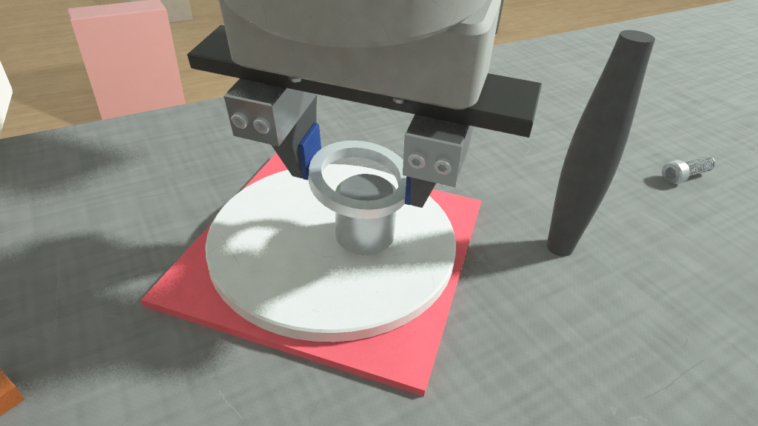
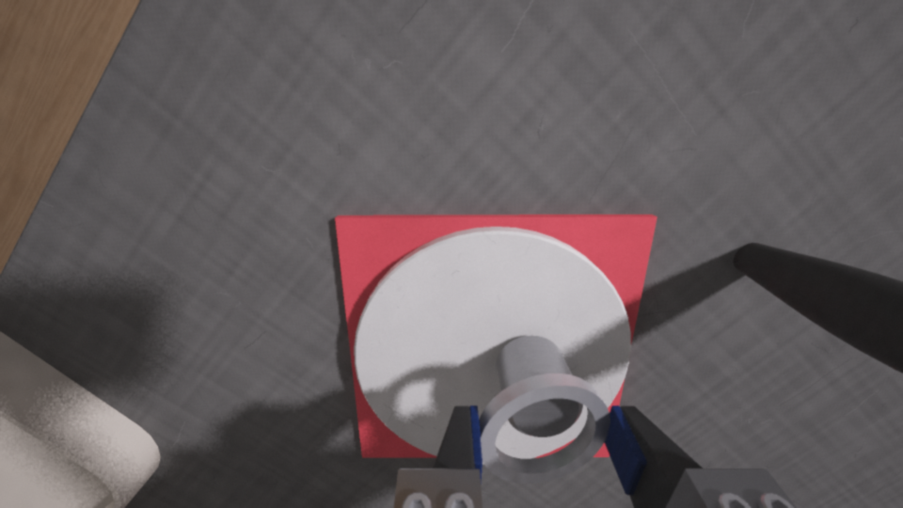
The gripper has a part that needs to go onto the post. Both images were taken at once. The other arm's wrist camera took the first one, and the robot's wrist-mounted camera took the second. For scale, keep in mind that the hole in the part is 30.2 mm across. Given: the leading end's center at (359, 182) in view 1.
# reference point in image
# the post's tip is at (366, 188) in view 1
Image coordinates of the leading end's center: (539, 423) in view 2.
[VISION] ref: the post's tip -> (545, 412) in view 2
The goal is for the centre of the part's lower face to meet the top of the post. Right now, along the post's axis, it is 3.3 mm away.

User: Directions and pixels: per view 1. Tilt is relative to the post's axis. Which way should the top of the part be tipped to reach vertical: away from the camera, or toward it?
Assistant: away

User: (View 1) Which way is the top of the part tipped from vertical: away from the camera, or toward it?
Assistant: toward

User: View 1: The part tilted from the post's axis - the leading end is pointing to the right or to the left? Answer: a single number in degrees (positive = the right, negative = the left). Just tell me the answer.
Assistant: -6

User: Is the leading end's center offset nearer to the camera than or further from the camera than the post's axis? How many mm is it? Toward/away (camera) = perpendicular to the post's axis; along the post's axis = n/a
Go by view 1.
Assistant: 0 mm

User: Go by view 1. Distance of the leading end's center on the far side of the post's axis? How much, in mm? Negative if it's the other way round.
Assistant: 0
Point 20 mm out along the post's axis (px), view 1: (368, 144)
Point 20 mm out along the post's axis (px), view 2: (565, 470)
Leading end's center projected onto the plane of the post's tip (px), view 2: (537, 415)
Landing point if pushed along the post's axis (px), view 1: (359, 189)
